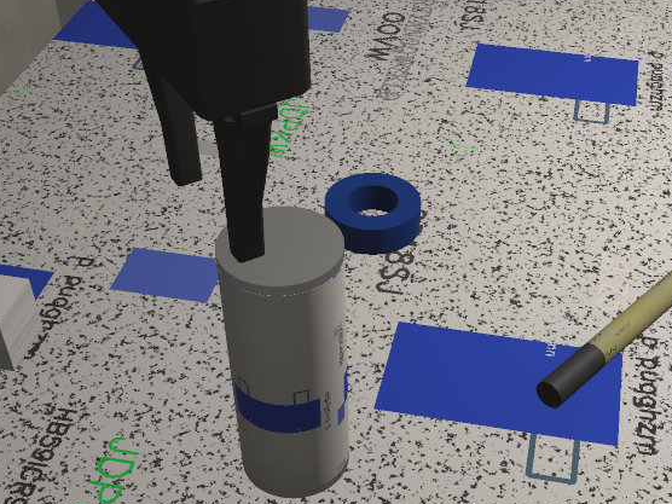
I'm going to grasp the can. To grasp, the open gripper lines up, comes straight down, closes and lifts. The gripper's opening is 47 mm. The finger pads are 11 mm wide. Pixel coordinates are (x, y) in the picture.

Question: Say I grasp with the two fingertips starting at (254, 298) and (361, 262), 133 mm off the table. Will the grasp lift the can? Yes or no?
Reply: No
